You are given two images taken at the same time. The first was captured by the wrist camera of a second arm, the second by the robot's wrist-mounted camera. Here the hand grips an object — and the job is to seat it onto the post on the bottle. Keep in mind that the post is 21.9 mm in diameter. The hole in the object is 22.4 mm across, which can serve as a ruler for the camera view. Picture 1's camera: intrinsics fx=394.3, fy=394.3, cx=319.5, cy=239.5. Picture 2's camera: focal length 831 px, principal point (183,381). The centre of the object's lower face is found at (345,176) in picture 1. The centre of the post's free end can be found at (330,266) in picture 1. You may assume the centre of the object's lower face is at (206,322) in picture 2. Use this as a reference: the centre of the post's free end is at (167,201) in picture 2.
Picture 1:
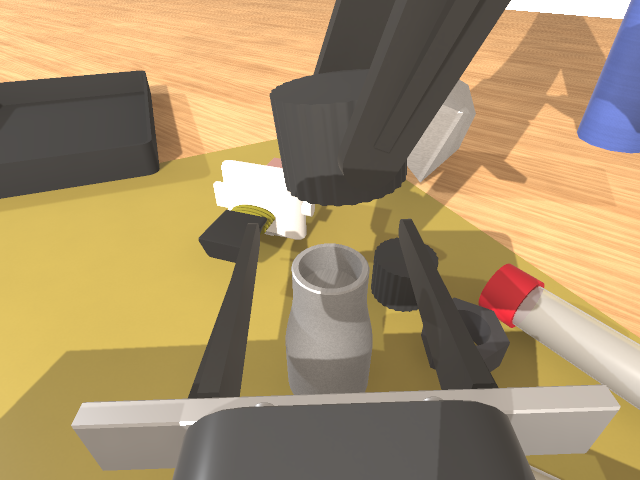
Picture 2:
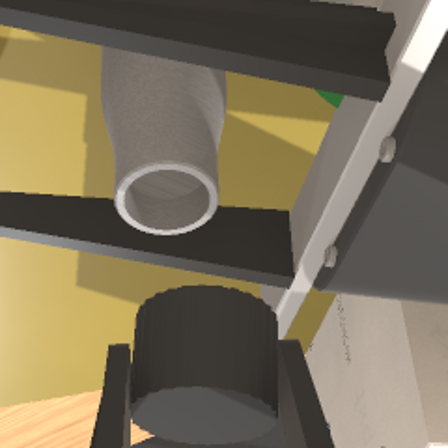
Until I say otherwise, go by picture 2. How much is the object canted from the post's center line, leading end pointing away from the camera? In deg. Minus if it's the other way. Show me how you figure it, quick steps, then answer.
If it were straight, the object would be seen about 55° from end-on
It's seen about 61° from end-on
Its tail end leans 61 - 55 = 6° farther from the camera, so its leading end points closer to the camera
Answer: -6
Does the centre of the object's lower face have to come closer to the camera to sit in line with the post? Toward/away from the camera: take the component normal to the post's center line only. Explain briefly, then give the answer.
Picture 2: leading end at (206,322), post at (167,201)
Picture 1: leading end at (345,176), post at (330,266)
Let g be the gap along the axis, d the offset away from picture 2's camera, and s the offset to the right in picture 2
s ≈ 6.8 mm
In picture 2 it looks 22.2 mm out along the axis: 0.73 g + 0.68 d - 0.02 s = 22.2
In picture 1 it looks 2.8 mm across the axis (right is positive): -0.96 d + 0.27 s = 2.8
Solving: g = 31.5 mm, d = -1.0 mm
Answer: No
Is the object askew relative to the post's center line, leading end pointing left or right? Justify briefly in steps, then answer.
Leading end at (206,322)
10 mm back along its center line: (204,370)
If it were straight, that would be at (209,367)
The difference has a component of 4.7 px left
At about 5.52 px/mm, that's 4.7 / 5.52 = 0.9 mm
Its tail end leans asin(0.9 / 10) = 5° that way, so its leading end points right
Answer: Right
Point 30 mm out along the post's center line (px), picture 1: (332,169)
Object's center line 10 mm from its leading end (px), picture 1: (341,132)
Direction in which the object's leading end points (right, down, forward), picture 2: [0.05, -0.90, 0.42]
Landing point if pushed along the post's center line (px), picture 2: (199,196)
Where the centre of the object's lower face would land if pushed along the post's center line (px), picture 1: (340,281)
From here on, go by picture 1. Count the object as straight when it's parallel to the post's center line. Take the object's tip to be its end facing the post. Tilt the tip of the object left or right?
Left
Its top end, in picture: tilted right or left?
left
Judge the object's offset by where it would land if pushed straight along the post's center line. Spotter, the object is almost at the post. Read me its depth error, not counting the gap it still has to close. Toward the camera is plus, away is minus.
+6.2 mm
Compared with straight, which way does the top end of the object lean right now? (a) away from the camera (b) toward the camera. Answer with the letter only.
a
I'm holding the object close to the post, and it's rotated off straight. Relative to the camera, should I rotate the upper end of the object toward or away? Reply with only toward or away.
toward
